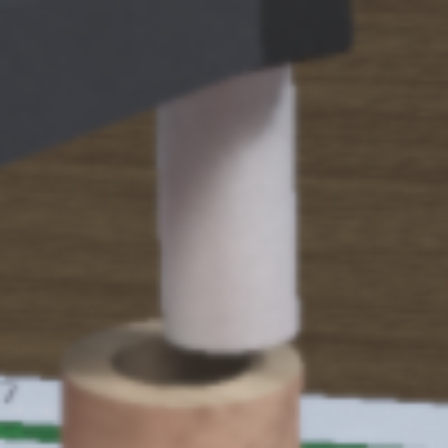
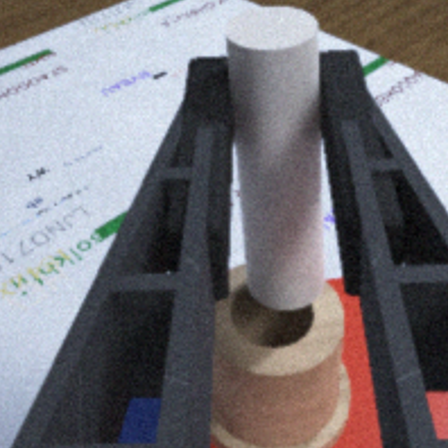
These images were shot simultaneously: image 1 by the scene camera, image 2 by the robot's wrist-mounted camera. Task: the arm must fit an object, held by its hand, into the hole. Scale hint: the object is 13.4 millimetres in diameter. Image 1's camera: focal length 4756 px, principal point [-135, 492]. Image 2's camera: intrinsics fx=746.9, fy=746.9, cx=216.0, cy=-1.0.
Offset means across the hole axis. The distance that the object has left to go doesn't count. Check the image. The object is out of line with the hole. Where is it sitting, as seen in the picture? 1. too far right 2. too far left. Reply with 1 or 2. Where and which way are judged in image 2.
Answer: 1

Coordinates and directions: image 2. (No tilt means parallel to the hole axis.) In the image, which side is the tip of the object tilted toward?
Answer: Right

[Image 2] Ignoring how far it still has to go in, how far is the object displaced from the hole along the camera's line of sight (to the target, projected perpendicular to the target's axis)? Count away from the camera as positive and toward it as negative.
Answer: +4 mm
